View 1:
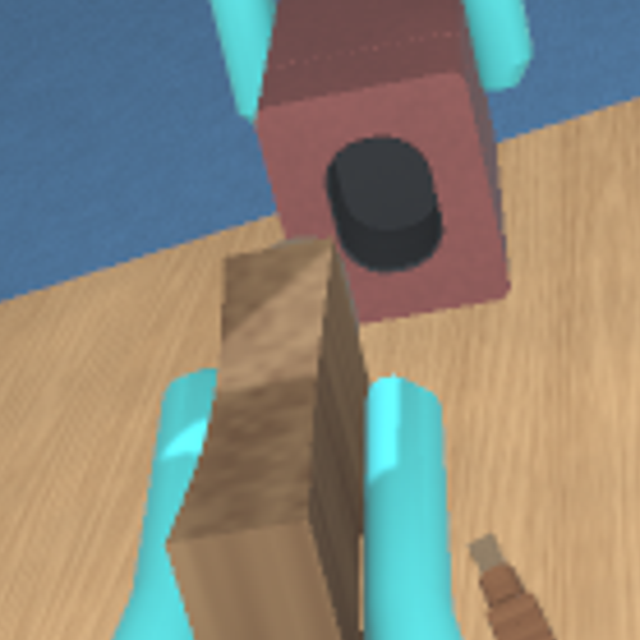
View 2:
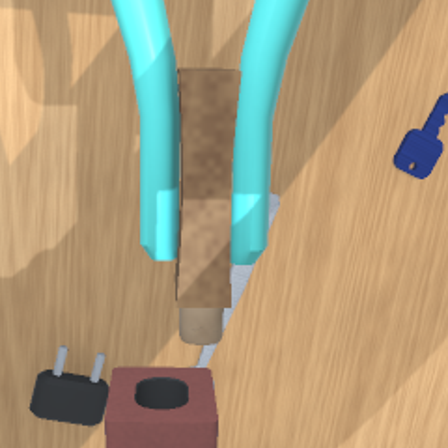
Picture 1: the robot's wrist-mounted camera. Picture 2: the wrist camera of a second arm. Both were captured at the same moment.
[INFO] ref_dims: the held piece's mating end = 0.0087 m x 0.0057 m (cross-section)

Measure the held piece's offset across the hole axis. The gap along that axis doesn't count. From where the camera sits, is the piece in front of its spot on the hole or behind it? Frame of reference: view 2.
behind
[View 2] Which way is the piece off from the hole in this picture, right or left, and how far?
Right, 5.1 mm
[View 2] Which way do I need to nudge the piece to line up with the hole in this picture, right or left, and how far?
Left, 5.1 mm
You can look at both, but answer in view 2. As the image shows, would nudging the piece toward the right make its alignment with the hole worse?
Yes
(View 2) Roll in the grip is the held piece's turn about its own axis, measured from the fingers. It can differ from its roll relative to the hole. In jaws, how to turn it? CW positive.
+16°
